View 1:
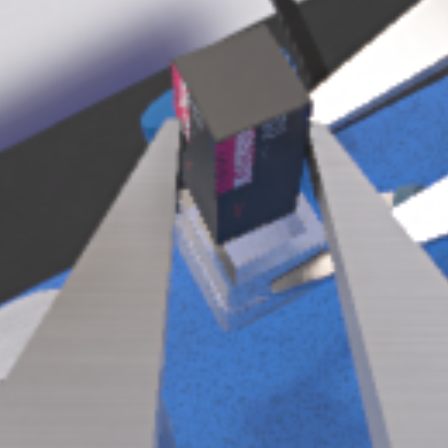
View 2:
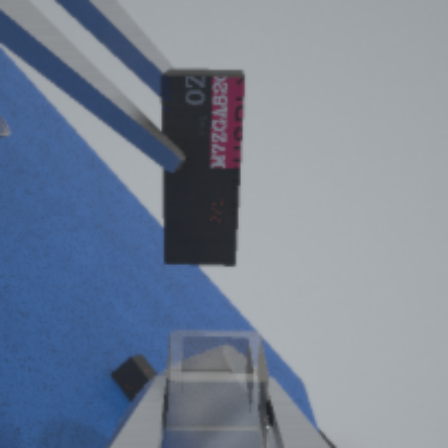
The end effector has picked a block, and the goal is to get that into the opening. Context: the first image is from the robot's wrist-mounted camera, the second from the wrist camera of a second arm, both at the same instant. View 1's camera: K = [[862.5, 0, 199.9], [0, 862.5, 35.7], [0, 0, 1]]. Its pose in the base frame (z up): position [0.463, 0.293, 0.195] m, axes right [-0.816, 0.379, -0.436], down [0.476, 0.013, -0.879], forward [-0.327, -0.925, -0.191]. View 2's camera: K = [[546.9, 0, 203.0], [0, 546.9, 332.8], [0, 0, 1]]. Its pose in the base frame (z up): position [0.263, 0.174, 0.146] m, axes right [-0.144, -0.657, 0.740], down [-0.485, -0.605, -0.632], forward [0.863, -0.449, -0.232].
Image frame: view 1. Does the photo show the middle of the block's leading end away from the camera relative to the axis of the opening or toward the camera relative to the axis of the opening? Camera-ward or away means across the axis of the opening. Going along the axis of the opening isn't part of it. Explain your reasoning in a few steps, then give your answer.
View 1: tip at (237, 193), opening at (251, 215)
View 2: tip at (201, 253), opening at (216, 353)
Let g be the gap along the axis, d the offset away from view 1's camera, and s the offset to the right in view 1
s ≈ -3.8 mm
In view 1 it looks 4.4 mm out along the axis: 0.41 g + 0.91 d + 0.02 s = 4.4
In view 2 it looks 28.8 mm out along the axis: 0.85 g - 0.26 d - 0.45 s = 28.8
Solving: g = 29.3 mm, d = -8.3 mm
=> Toward
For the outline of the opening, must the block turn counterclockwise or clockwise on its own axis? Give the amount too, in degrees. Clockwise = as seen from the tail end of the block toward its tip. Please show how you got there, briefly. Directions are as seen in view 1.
Across its tip, its midline runs from (199, 209) to (274, 177)
Matched to the opening, that would run from (200, 211) to (273, 175)
So it's rolled about 3° clockwise
=> Counterclockwise, 3 degrees
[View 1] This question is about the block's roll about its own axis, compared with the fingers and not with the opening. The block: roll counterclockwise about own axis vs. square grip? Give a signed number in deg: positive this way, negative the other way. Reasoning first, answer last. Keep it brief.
Across its tip, its midline runs from (199, 209) to (274, 177)
Square in the fingers, that would run from (195, 193) to (278, 193)
So it's rolled about 25° counterclockwise
=> +25
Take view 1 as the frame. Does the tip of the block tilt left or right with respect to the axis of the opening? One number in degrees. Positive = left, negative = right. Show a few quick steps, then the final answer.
Tip at (237, 193)
30 mm back along its center line: (239, 126)
If it were straight, that would be at (239, 126)
The difference has a component of 0.0 px left
At about 5.1 px/mm, that's 0.0 / 5.1 = 0.0 mm
Its tail end leans asin(0.0 / 30) = 0° that way
=> 0
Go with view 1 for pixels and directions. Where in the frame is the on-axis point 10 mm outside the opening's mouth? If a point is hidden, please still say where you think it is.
(253, 198)
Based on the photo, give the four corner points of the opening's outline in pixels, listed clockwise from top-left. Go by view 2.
(182, 336), (248, 337), (254, 373), (180, 372)
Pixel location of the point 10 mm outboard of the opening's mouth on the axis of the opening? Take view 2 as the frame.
(217, 324)
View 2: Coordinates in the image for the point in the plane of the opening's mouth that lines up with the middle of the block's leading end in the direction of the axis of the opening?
(200, 341)
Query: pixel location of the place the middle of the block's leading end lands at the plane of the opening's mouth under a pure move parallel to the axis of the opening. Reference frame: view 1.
(235, 244)
